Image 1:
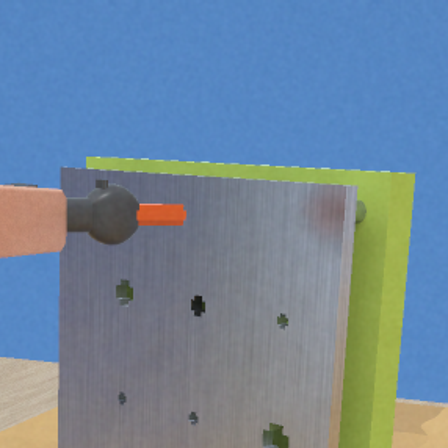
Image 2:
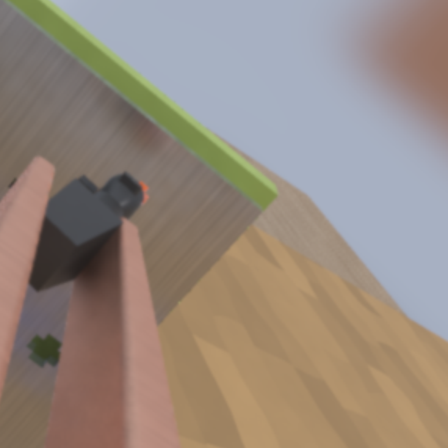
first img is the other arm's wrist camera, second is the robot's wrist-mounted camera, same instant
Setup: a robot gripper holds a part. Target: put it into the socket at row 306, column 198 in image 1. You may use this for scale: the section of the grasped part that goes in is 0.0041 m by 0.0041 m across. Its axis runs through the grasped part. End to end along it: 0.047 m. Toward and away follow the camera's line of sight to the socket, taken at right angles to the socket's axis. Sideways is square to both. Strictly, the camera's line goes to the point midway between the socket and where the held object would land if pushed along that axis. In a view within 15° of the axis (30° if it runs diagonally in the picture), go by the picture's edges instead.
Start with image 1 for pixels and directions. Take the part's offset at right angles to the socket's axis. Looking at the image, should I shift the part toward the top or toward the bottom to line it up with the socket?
Shift it toward the bottom of the image.
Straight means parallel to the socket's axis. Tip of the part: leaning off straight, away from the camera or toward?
Toward
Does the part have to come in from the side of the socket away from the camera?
No
